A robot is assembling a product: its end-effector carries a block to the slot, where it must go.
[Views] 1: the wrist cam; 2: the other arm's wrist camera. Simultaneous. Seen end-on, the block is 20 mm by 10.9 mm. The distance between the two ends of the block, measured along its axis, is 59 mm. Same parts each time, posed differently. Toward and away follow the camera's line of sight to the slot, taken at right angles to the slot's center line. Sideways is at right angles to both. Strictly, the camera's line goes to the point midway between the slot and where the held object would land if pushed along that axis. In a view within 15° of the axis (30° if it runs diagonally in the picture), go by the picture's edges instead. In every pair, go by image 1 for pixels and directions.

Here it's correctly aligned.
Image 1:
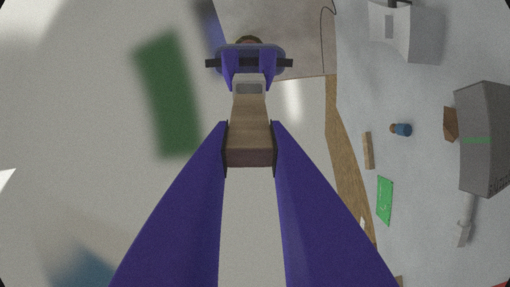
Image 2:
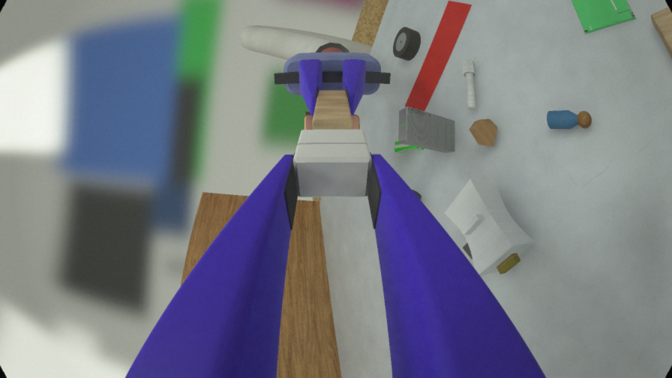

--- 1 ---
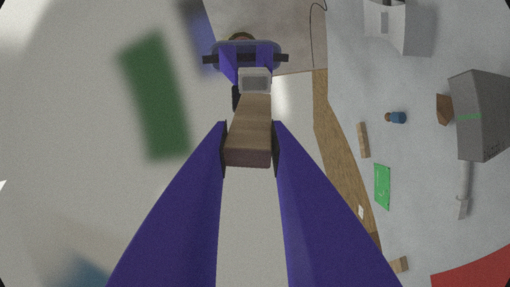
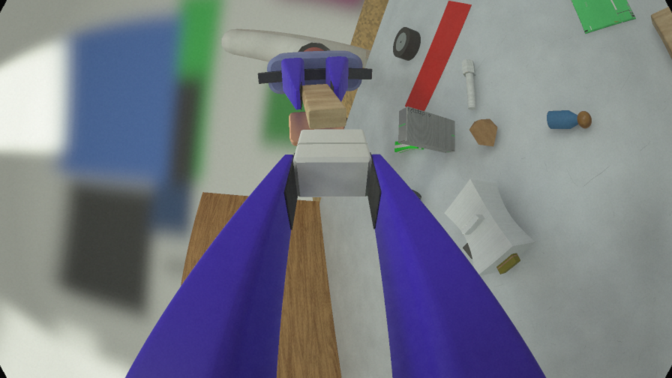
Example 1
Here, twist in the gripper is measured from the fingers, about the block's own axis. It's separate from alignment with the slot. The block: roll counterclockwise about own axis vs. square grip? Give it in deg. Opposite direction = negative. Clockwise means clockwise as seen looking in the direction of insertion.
0
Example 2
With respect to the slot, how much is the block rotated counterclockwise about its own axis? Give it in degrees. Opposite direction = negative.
0
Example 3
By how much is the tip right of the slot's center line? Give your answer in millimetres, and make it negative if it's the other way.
-3.2
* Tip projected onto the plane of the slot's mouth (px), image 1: [252, 87]
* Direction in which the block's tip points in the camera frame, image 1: [0.07, -0.61, 0.79]

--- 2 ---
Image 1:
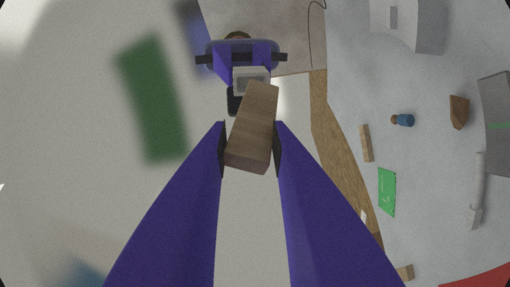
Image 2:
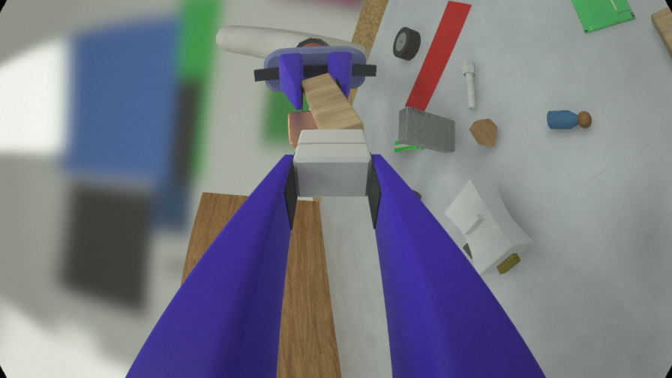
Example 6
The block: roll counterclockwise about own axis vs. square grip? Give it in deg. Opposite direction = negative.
-11
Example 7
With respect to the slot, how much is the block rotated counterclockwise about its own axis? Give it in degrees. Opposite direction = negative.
-12
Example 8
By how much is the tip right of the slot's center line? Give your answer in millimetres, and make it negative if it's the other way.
5.8
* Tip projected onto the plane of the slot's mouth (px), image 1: [260, 83]
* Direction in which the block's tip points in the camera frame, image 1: [0.16, -0.76, 0.63]

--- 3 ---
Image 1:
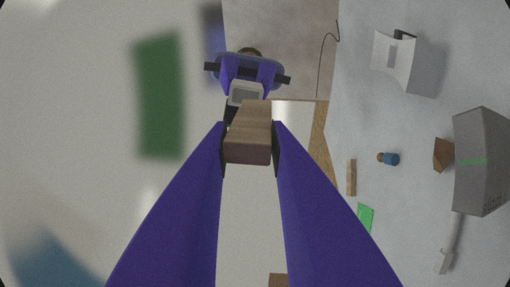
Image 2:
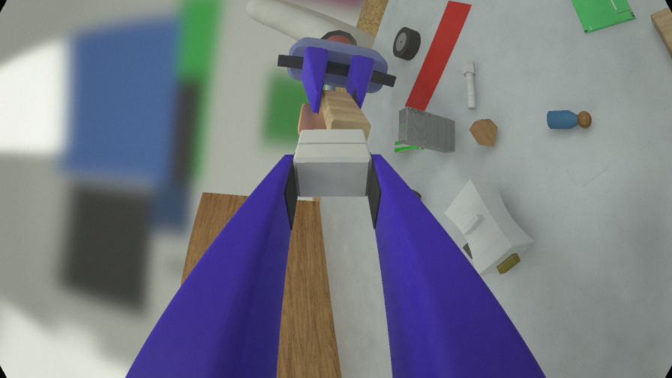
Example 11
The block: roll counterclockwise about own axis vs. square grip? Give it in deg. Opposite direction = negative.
-1
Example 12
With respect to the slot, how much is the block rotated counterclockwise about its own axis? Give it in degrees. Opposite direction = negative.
10
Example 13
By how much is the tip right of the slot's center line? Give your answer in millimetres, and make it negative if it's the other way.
8.4
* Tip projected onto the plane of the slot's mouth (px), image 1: [256, 99]
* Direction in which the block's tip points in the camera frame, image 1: [0.08, -0.51, 0.86]
